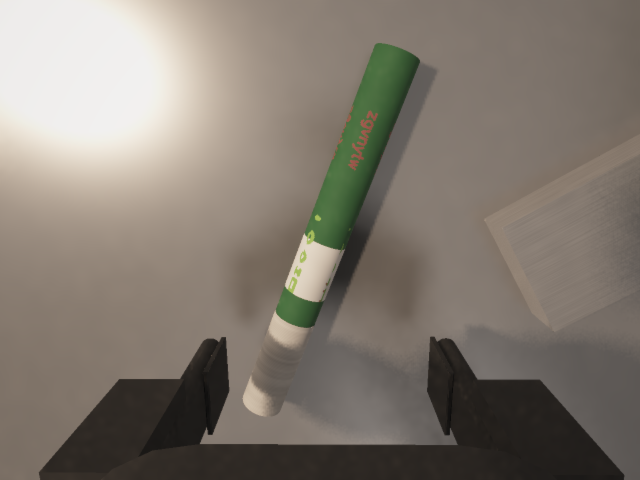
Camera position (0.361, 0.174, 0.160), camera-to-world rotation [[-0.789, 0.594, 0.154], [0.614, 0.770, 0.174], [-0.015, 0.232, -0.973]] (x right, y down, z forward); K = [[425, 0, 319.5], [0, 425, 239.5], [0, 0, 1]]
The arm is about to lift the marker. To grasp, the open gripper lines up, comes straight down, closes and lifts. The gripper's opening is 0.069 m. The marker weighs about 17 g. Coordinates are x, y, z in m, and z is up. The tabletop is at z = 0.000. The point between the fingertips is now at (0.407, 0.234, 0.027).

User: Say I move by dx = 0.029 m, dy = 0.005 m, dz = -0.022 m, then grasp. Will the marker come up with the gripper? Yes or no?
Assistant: Yes

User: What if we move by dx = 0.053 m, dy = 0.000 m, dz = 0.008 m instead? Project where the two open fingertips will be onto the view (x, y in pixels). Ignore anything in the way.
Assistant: (107, 459) and (306, 460)

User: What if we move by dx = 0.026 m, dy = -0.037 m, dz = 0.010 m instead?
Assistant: (82, 342) and (299, 342)

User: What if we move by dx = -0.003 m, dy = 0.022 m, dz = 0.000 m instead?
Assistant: (274, 403) and (470, 404)

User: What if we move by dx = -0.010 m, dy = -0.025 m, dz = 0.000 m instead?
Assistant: (201, 292) and (410, 292)

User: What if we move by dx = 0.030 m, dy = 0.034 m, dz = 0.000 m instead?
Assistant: (226, 474) and (413, 475)

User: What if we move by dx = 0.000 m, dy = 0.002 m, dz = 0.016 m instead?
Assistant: (221, 395) and (444, 396)
